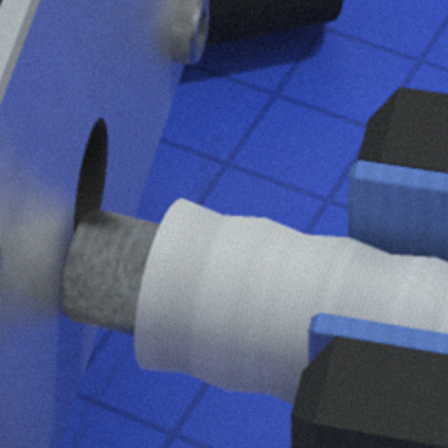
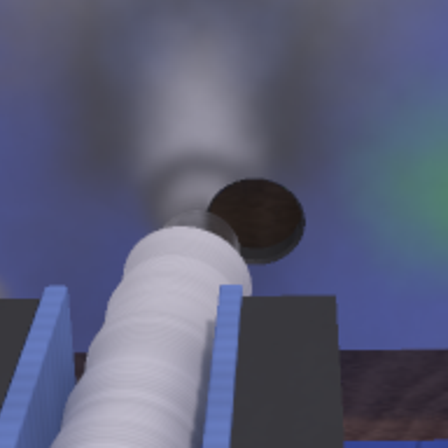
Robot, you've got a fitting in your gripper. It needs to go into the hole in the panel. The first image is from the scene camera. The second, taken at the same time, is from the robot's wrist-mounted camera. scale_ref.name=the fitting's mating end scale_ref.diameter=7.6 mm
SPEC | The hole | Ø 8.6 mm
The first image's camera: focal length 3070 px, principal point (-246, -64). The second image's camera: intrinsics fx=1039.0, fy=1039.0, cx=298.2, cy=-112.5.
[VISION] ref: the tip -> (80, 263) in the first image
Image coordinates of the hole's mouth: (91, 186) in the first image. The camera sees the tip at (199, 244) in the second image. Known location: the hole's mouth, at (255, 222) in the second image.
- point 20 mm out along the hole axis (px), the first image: (392, 236)
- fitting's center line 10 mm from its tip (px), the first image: (226, 299)
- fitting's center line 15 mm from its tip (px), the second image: (163, 357)
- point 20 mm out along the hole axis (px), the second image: (245, 382)
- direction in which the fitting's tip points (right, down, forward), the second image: [0.10, -0.27, 0.96]
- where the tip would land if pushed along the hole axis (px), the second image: (200, 241)
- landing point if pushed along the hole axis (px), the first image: (73, 262)

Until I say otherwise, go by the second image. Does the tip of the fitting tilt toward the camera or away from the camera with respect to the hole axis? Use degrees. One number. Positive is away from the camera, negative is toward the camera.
0

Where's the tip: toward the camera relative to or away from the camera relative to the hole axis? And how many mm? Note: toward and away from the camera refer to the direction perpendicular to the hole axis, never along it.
away, 2.6 mm
